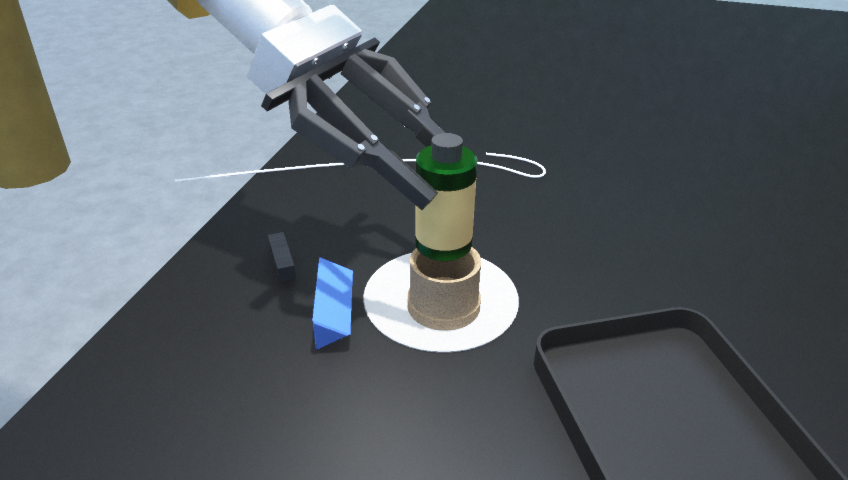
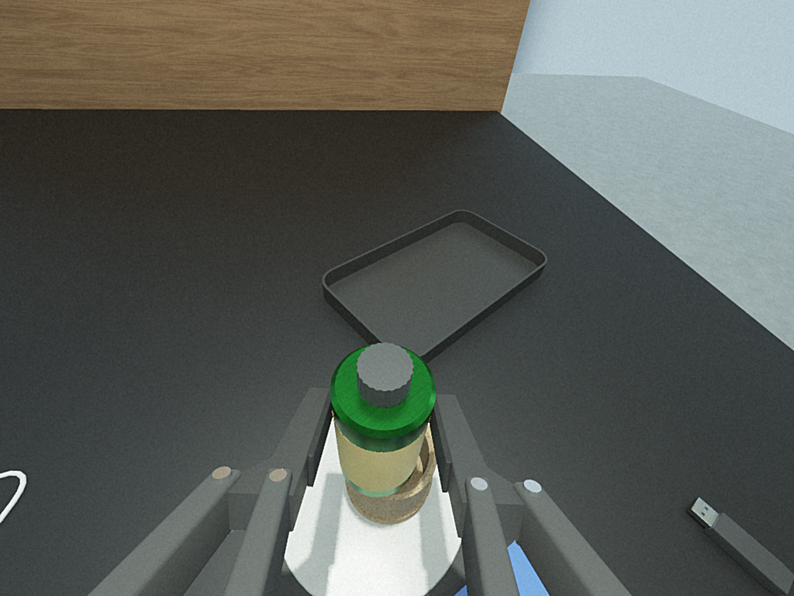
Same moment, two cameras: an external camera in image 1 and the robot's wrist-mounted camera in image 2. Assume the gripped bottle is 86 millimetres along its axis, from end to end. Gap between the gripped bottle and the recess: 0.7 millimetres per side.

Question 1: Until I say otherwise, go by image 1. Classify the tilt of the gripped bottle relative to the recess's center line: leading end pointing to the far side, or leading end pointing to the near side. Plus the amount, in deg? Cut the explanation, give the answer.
0°
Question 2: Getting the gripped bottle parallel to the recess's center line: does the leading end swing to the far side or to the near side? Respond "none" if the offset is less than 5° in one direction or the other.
none
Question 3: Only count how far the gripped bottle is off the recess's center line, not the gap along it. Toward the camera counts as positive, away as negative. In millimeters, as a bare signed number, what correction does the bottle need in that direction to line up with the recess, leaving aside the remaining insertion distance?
10
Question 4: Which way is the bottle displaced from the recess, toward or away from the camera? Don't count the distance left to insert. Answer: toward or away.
away
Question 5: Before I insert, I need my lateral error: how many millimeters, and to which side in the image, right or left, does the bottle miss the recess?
2 mm, left
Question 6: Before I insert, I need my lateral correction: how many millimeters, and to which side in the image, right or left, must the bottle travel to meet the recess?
2 mm, right
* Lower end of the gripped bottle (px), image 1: (443, 246)
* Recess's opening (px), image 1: (445, 260)
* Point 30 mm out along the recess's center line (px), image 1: (446, 225)
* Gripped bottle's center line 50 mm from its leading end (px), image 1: (445, 187)
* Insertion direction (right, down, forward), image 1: [-0.01, 0.81, 0.58]
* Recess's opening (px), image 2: (392, 448)
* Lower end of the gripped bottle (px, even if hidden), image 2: (378, 455)
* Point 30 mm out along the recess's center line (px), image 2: (395, 425)
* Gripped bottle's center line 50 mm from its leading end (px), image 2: (381, 412)
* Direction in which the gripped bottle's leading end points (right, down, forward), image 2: [-0.07, 0.70, 0.71]
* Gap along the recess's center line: 5 mm
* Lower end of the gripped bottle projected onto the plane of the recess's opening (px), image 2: (377, 459)
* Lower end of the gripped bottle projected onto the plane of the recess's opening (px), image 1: (443, 251)
